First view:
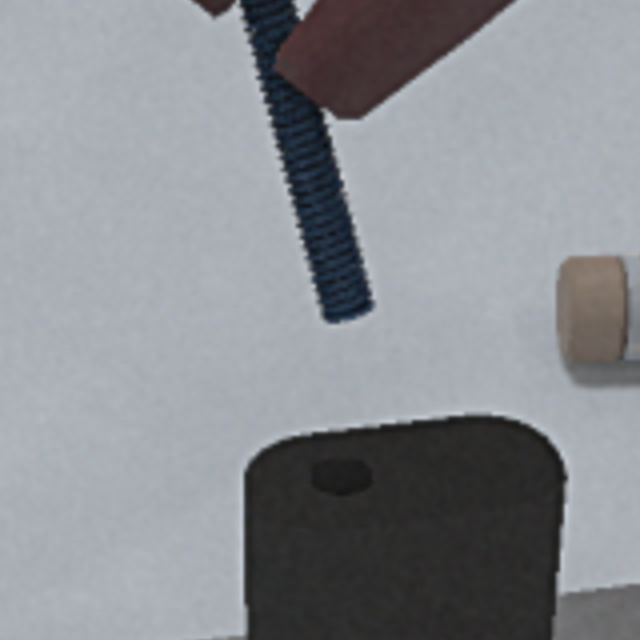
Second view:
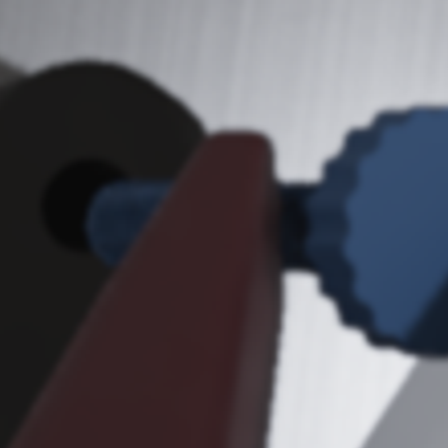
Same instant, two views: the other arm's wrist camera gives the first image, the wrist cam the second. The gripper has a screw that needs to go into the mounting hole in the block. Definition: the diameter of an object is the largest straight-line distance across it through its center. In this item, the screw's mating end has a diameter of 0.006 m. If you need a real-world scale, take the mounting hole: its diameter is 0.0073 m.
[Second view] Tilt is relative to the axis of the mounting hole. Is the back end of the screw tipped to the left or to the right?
right

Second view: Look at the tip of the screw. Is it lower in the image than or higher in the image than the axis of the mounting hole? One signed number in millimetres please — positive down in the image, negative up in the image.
1.0

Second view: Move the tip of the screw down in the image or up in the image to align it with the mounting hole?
Up
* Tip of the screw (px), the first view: x=348, y=313
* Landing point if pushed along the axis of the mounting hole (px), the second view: x=92, y=218
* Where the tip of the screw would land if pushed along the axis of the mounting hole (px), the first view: x=346, y=471
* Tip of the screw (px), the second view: x=124, y=223
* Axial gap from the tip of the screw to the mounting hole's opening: 19.7 mm
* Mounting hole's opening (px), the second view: x=89, y=206
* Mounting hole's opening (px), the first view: x=341, y=476

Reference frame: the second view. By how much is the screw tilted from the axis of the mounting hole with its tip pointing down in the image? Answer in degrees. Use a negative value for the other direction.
0
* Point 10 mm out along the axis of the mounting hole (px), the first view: x=343, y=397
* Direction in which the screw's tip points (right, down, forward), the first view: [0.26, 0.84, 0.47]
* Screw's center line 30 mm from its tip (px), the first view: x=272, y=25
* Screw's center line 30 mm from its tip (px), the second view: x=360, y=228
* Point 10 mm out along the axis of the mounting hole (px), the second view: x=104, y=207
